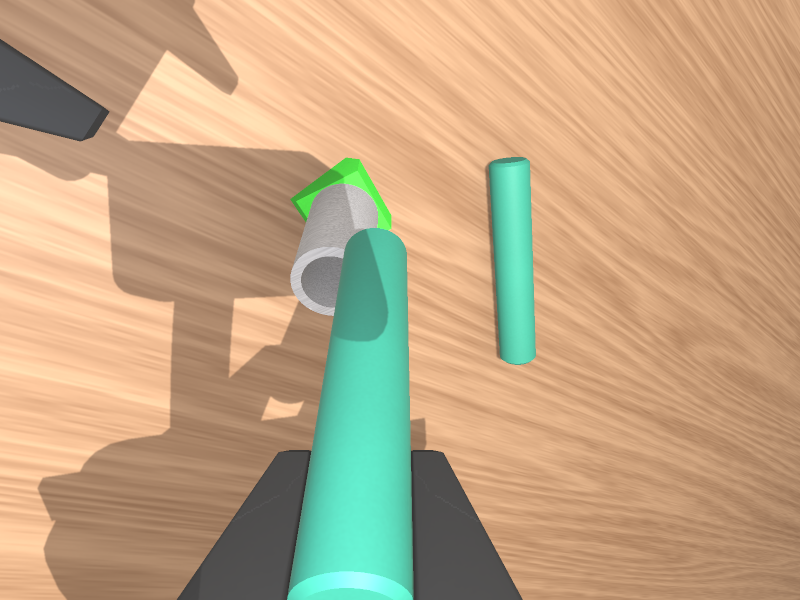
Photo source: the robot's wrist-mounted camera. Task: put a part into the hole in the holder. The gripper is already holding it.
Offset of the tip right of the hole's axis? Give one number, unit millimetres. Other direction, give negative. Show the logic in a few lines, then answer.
Tip at (375, 253), hole at (331, 282)
Gap along the axis ≈ 1.5 mm
Pushed straight in, it lands at (375, 250)
Its miss has a component of 39.4 px right
Scale that way ≈ 3.69 px/mm
Offset = 39.4 / 3.69 = 10.7 mm
Answer: 10.7

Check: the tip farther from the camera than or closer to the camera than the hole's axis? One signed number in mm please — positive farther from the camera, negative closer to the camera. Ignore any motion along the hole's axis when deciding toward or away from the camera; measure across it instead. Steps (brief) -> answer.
Tip at (375, 253), hole at (331, 282)
Gap along the axis ≈ 1.5 mm
Pushed straight in, it lands at (375, 250)
Its miss has a component of 38.1 px closer to the camera
Scale that way ≈ 3.11 px/mm
Offset = 38.1 / 3.11 = 12.3 mm
Answer: -12.3

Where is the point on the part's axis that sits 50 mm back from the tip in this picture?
(366, 387)

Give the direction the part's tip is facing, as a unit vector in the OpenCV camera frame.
[0.00, -0.58, 0.81]

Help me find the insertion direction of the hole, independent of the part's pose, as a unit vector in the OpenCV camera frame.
[0.00, -0.58, 0.81]

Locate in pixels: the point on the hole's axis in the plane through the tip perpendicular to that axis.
(331, 285)
